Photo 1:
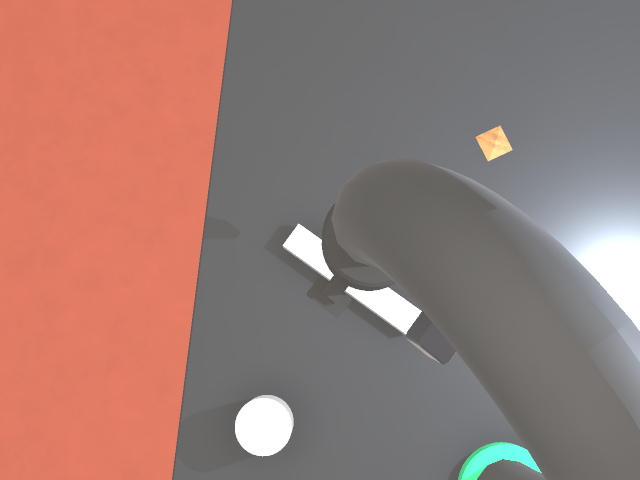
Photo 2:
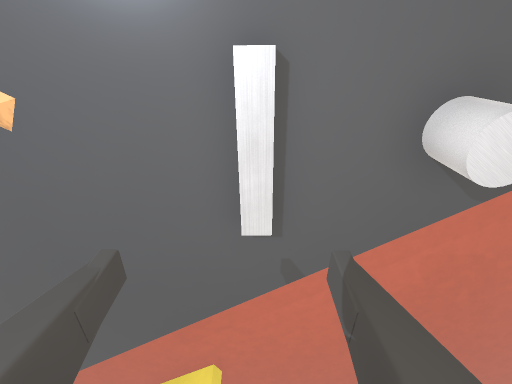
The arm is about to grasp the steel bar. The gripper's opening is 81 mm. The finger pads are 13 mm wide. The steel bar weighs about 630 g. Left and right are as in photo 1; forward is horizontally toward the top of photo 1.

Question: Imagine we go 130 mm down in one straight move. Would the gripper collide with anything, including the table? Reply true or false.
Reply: false
